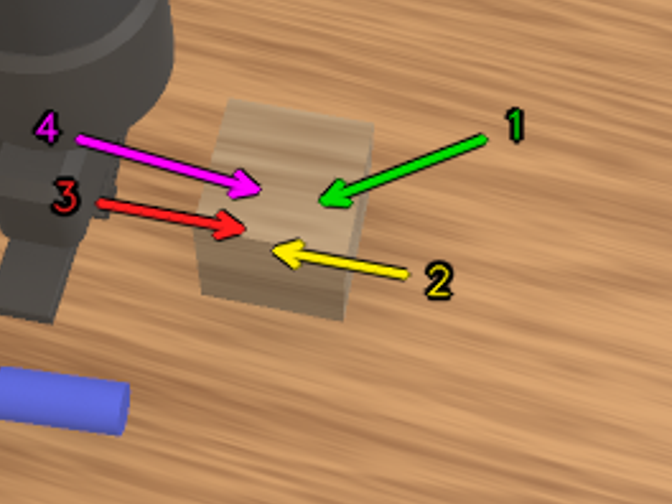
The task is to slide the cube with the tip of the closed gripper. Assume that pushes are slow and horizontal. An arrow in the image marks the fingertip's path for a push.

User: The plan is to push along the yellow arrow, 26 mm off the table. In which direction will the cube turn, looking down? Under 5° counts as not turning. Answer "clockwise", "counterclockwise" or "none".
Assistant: clockwise
